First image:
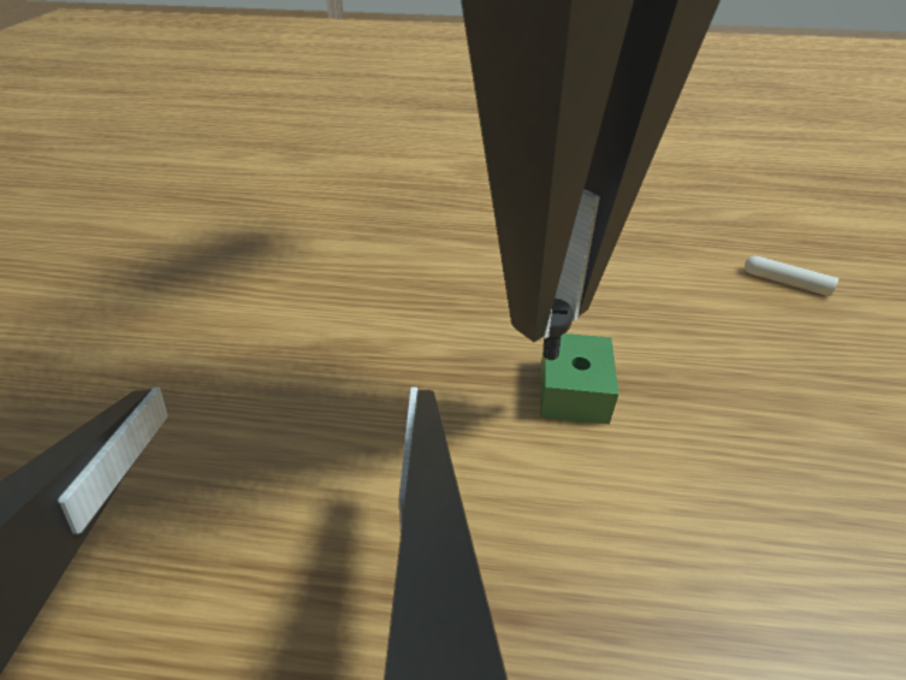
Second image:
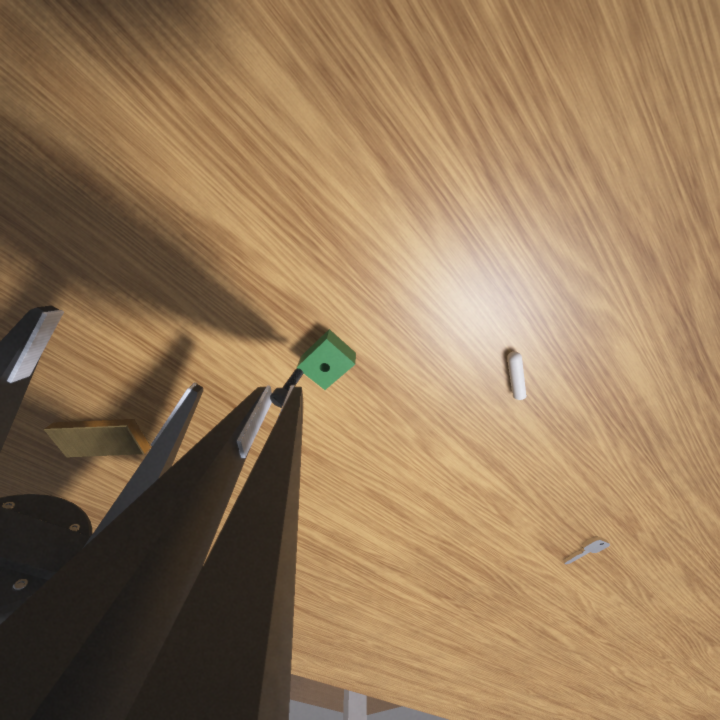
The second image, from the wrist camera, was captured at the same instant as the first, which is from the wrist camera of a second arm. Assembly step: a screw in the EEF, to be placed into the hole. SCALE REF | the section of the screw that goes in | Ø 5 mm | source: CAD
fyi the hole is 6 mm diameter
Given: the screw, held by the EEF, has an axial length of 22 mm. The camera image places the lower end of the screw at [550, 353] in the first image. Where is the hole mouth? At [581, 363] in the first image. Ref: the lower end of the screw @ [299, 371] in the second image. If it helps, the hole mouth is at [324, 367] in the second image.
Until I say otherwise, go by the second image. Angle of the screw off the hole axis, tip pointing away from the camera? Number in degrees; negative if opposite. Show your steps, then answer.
Tip at [299, 371]
20 mm back along its center line: [280, 398]
If it were straight, that would be at [290, 394]
The difference has a component of 7.7 px further from the camera
At about 1.68 px/mm, that's 7.7 / 1.68 = 4.6 mm
Its rear end leans asin(4.6 / 20) = 13° that way, so its tip points nearer to the camera
Answer: -13
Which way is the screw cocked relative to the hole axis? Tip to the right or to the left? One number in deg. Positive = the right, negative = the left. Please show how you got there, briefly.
Tip at [299, 371]
20 mm back along its center line: [280, 398]
If it were straight, that would be at [290, 394]
The difference has a component of 8.8 px to the left
At about 2.18 px/mm, that's 8.8 / 2.18 = 4.0 mm
Its rear end leans asin(4.0 / 20) = 12° that way, so its tip points to the right
Answer: +12
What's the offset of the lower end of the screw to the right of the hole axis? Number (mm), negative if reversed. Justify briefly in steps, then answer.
Tip at [299, 371], hole at [324, 367]
Gap along the axis ≈ 9.2 mm
Pushed straight in, it lands at [302, 362]
Its miss has a component of 22.6 px to the left
Scale that way ≈ 1.81 px/mm
Offset = 22.6 / 1.81 = 12.5 mm
Answer: -12.5
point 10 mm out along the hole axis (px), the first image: [586, 340]
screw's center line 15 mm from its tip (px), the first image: [553, 326]
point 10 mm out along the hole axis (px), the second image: [322, 377]
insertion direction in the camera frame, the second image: [0.00, -0.49, 0.87]
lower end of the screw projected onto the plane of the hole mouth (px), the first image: [547, 375]
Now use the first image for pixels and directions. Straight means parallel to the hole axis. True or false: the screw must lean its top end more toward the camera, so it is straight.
False
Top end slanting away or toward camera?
toward
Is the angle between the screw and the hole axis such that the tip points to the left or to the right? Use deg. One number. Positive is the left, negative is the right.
-2
